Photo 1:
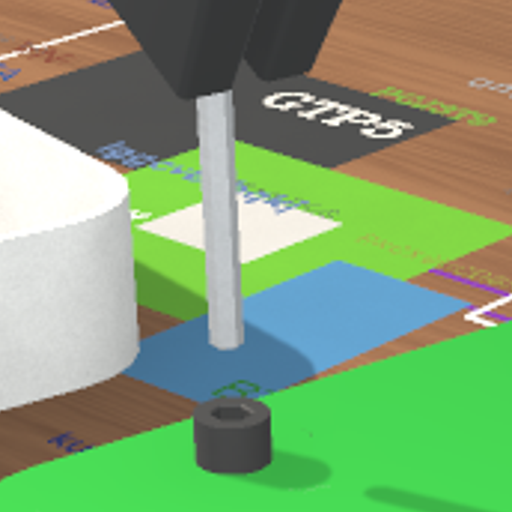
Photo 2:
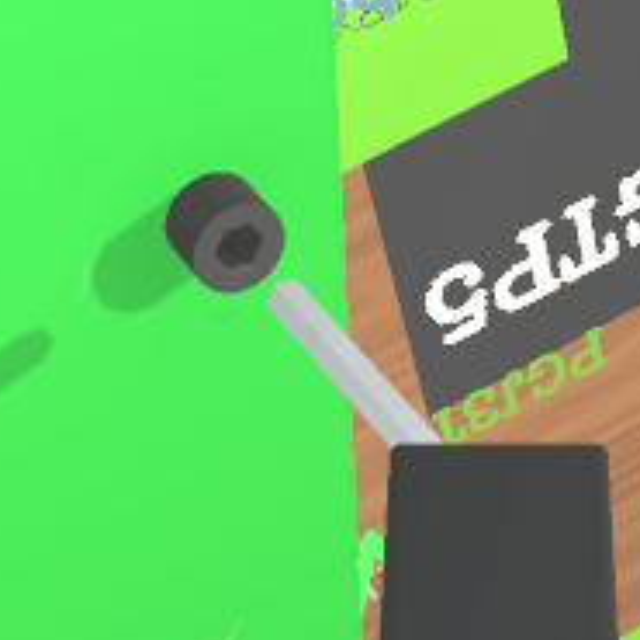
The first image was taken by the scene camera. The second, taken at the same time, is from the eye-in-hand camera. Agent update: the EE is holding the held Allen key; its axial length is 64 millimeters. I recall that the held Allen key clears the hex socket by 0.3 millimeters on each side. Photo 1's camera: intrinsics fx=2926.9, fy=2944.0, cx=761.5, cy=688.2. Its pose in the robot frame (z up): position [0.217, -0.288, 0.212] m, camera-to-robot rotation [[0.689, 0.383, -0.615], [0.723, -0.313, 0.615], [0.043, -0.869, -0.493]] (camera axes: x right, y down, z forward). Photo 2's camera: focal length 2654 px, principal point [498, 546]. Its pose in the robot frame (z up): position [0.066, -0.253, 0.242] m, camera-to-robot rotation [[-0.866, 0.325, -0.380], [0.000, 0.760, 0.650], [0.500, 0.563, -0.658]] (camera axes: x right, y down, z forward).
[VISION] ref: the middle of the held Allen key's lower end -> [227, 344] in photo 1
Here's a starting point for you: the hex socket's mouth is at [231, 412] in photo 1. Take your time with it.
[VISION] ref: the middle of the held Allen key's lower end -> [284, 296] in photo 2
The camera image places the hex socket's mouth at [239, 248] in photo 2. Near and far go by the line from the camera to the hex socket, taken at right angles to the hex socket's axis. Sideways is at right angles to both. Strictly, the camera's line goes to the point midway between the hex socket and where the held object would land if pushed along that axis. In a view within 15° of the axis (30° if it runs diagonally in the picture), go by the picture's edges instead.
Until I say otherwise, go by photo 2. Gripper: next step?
It's lined up and straight, so slide it straight in.
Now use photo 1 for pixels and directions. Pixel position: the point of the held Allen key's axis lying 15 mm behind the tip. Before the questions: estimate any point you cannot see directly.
[219, 189]
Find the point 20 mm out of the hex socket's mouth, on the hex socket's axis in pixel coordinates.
[221, 209]
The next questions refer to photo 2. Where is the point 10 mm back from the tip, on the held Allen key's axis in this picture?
[351, 371]
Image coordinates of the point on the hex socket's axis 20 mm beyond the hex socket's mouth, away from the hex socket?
[371, 397]
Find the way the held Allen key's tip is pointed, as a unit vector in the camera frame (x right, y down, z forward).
[-0.50, -0.56, 0.66]
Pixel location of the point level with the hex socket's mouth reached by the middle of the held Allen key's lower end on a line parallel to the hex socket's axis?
[242, 248]
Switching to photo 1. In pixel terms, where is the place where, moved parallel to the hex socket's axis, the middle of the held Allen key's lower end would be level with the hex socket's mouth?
[230, 411]
